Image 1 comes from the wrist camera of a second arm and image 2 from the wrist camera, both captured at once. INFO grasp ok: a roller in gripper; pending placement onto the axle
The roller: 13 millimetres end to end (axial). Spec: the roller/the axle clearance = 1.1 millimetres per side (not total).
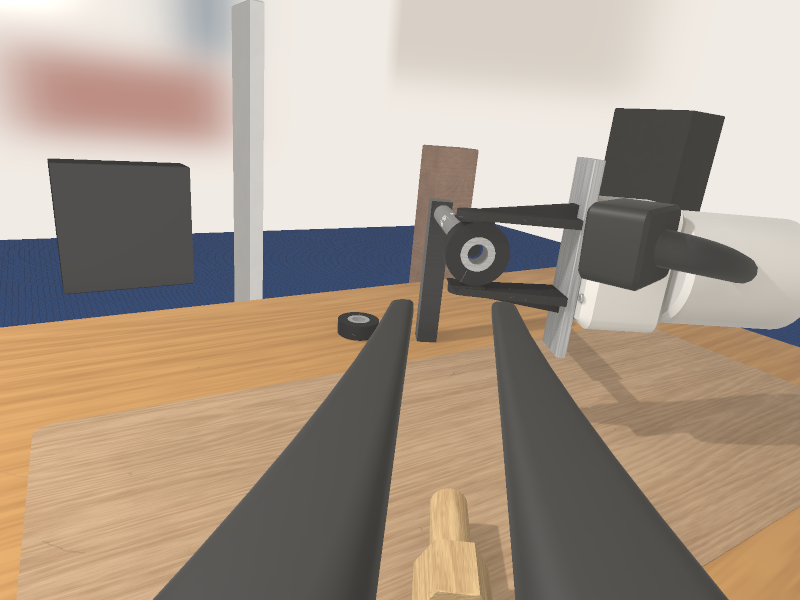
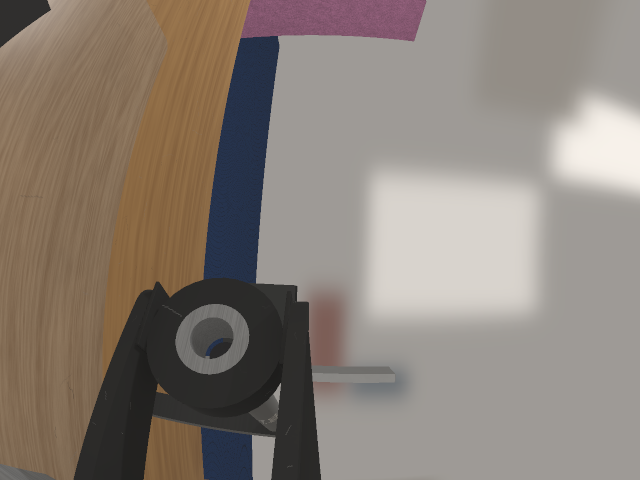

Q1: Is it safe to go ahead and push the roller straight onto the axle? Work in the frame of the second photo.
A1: Yes. It's lined up and straight, so push it straight on.
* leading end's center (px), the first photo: [473, 249]
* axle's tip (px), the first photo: [473, 249]
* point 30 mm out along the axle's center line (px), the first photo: [484, 262]
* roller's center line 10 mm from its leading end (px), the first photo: [476, 253]
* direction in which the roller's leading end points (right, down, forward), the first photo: [-0.07, -0.32, 0.95]
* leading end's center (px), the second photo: [224, 355]
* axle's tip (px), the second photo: [224, 356]
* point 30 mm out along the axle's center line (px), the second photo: [188, 304]
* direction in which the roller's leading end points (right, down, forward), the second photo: [0.00, 0.66, 0.76]
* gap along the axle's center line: 1 mm
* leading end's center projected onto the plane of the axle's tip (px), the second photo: [225, 356]
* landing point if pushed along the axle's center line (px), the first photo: [473, 248]
